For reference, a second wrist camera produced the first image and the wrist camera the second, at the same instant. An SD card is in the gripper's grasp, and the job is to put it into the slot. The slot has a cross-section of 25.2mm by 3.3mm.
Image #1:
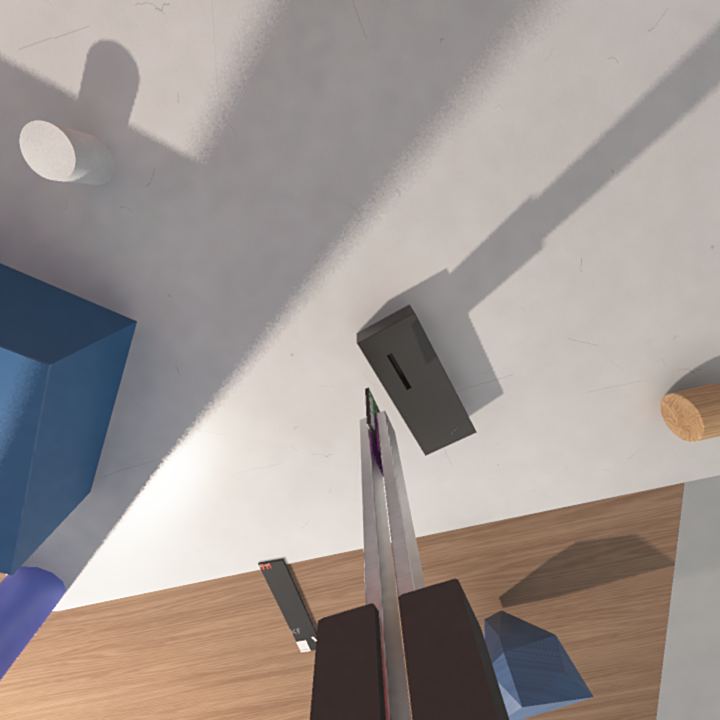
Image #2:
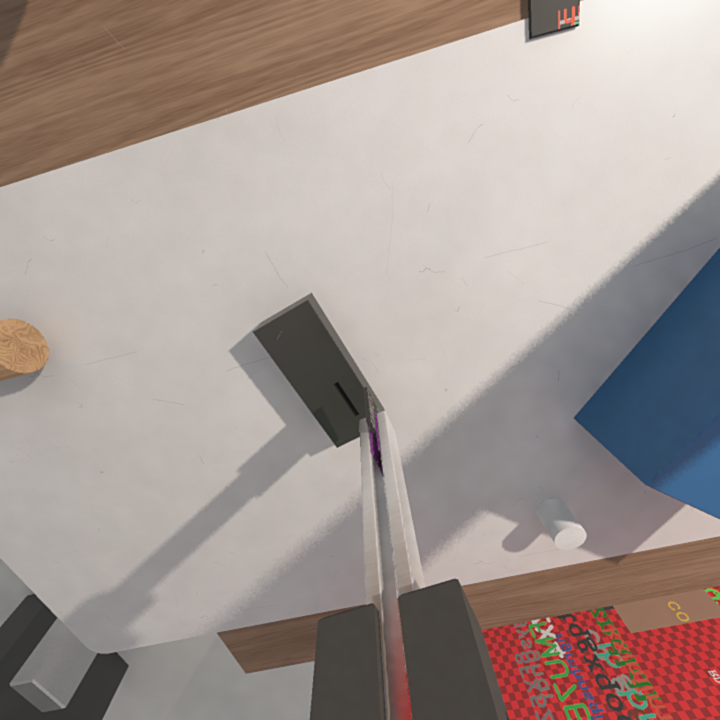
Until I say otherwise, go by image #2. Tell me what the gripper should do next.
Turn the SD card 6° anticlockwise, as seen from its back end. Move the SD card 15.0 mm to the left and 8.5 mm away from the viewer. Then push it straight in.
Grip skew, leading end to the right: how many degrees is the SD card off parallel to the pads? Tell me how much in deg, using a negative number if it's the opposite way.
-1
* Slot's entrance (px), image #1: (399, 371)
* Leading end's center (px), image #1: (375, 406)
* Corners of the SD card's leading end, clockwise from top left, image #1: (364, 388), (368, 386), (386, 423), (382, 425)
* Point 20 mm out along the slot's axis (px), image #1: (404, 388)
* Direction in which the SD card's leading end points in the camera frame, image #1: [-0.01, -0.40, 0.92]
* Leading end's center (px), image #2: (374, 406)
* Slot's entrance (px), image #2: (346, 399)
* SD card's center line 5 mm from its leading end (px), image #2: (374, 411)
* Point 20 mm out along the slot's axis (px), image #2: (346, 418)
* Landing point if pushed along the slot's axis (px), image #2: (371, 385)
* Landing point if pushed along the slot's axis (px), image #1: (373, 386)
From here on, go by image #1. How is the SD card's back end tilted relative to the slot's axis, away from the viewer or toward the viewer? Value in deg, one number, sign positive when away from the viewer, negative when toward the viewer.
0
